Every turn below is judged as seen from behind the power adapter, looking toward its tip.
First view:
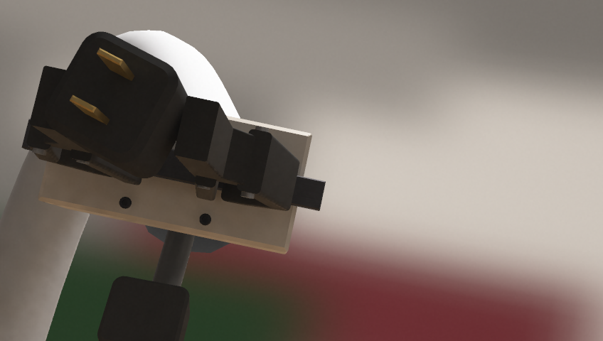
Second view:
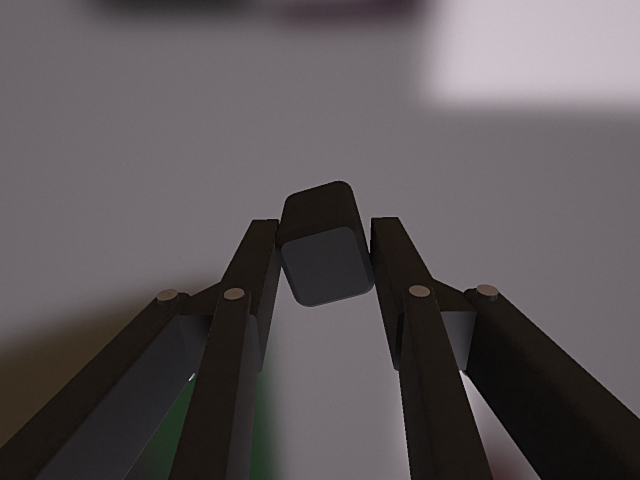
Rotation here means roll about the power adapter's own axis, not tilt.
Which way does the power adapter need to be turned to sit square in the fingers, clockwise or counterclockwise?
Clockwise
